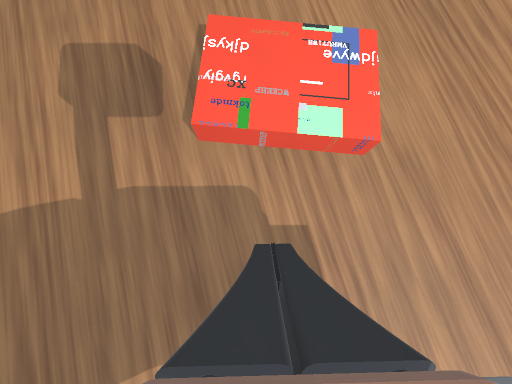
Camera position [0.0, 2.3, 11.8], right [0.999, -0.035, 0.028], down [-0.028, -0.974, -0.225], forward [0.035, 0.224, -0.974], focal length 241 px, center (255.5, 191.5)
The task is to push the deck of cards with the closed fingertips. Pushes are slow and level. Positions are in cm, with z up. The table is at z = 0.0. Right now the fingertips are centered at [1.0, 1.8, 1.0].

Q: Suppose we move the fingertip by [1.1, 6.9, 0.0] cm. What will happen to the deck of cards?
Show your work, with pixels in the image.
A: The push goes from [272, 257] to [287, 115].
In the image, it goes mostly up.
The center of mass is at [287, 85].
The push's line passes through the center of mass.
Pushing up, through the center of mass, slides it with almost no turn.
Answer: It slides along with almost no turn.
